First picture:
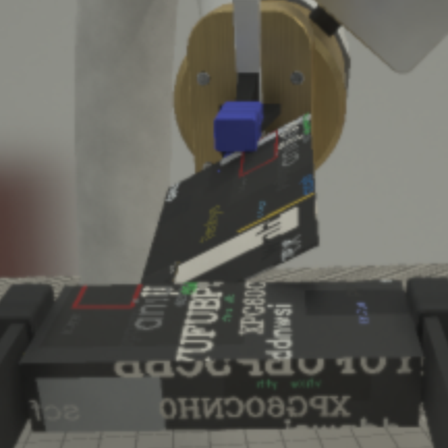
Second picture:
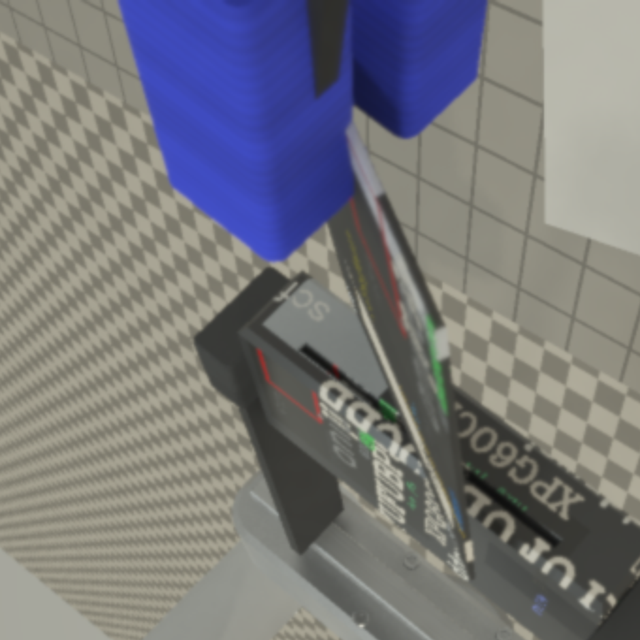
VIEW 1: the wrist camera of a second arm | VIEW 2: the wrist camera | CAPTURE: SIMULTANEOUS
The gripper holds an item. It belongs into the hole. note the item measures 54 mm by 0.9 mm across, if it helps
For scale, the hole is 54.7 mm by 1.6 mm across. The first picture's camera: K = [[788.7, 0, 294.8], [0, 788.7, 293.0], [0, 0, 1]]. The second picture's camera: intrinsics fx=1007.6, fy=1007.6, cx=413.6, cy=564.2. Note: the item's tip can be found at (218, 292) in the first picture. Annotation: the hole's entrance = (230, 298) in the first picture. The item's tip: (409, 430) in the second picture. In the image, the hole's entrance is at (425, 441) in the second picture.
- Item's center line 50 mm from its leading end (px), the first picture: (230, 200)
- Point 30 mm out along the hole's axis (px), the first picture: (237, 248)
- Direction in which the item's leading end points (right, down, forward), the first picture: [0.01, 0.54, -0.84]
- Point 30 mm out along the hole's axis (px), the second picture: (425, 347)
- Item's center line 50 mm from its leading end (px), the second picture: (370, 273)
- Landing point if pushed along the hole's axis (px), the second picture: (409, 434)
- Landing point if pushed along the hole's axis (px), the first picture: (217, 295)
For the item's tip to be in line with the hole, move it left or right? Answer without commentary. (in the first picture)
Right
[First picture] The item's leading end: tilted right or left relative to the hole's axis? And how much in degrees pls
Right, 1°
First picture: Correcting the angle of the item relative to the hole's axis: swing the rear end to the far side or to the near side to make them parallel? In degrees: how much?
Far side, 6°
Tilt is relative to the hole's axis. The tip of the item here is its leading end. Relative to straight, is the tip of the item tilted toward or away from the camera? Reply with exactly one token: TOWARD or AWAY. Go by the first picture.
AWAY
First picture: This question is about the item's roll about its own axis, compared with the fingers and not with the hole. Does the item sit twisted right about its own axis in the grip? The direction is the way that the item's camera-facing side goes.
No
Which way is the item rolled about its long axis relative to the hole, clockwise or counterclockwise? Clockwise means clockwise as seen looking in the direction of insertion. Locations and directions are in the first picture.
Clockwise
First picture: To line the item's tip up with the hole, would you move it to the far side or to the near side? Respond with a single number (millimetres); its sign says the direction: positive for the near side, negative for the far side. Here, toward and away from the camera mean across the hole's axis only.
-0.1
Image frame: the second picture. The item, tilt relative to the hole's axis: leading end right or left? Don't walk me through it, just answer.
Right
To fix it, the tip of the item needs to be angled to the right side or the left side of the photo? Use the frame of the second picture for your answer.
It needs to be angled to the left side.
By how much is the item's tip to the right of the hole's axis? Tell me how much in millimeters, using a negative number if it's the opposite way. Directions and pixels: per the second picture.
-2.6
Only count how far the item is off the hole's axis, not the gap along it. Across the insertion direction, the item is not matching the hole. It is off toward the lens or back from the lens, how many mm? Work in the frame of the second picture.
Back from the lens, 1.3 mm.
